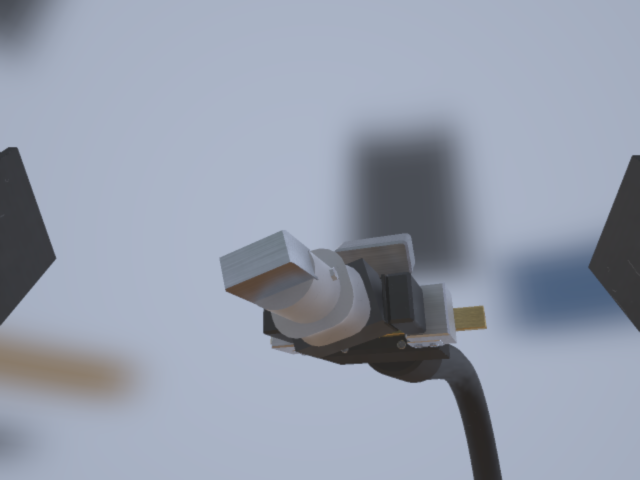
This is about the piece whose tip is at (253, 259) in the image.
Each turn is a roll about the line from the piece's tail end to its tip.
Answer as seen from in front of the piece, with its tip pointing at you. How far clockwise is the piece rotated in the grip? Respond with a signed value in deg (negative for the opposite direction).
-15

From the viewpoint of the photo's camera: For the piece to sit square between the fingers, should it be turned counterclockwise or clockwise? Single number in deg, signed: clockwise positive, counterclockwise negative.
15
